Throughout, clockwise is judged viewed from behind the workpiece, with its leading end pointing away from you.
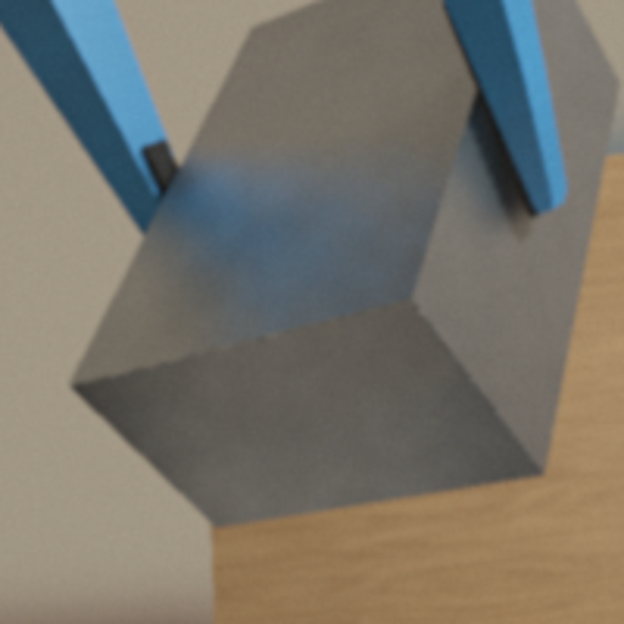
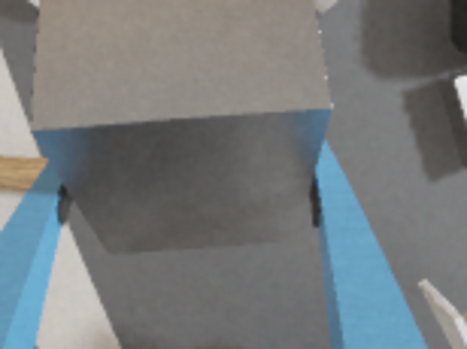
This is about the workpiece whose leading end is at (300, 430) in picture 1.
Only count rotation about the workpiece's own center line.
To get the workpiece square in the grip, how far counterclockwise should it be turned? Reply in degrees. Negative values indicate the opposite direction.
-5
